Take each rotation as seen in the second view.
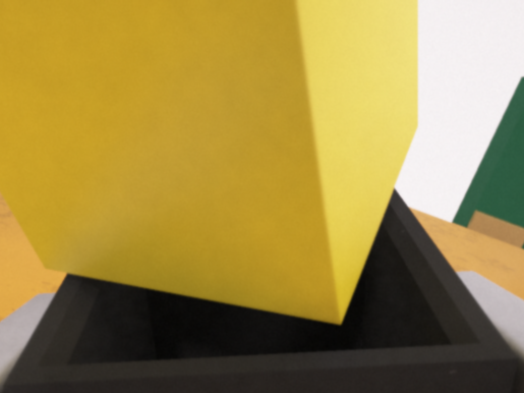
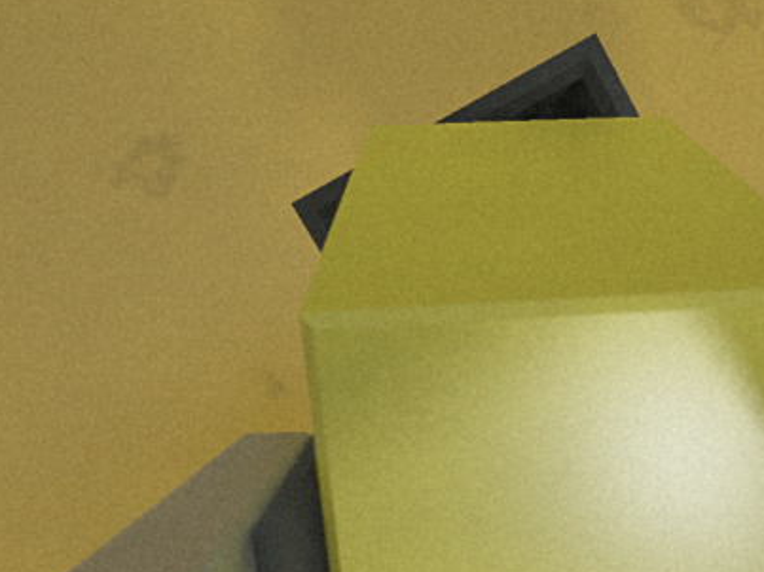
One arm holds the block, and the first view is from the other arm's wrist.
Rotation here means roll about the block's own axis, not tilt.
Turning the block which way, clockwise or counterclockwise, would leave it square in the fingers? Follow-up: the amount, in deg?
Counterclockwise, 1°
